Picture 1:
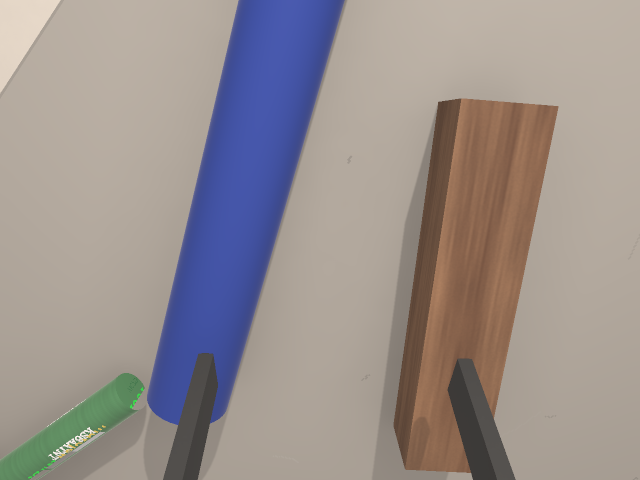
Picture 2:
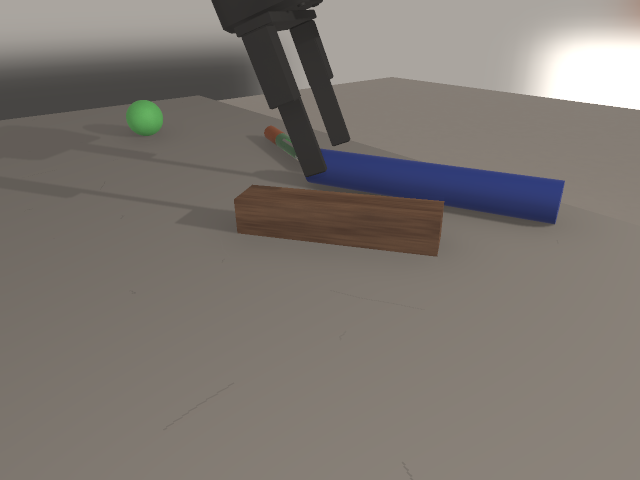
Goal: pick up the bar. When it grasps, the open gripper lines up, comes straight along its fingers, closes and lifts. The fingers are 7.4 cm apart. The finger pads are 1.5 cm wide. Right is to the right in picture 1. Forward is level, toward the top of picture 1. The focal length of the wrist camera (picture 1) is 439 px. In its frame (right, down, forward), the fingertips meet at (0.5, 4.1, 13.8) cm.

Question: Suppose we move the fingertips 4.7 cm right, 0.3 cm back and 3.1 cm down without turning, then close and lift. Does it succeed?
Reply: Yes

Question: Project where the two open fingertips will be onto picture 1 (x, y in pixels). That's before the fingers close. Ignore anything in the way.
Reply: (356, 328) and (546, 332)
